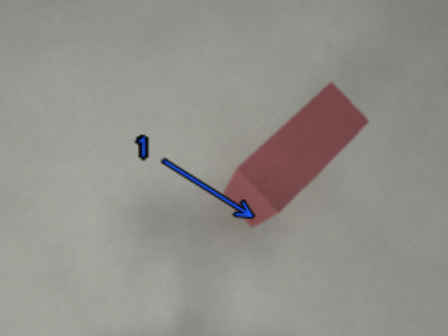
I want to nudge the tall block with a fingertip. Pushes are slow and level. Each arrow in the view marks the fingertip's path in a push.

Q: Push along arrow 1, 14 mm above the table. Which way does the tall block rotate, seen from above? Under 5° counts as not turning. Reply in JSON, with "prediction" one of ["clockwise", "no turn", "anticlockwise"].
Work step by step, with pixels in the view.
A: The push goes from (164, 161) to (251, 215).
In the view, it goes mostly right.
The center of mass is at (288, 162). Projected to the push's height, it's at (280, 170).
The push's line passes below the center of mass.
Pushing right, below the center of mass, turns it counterclockwise.
Answer: {"prediction": "anticlockwise"}
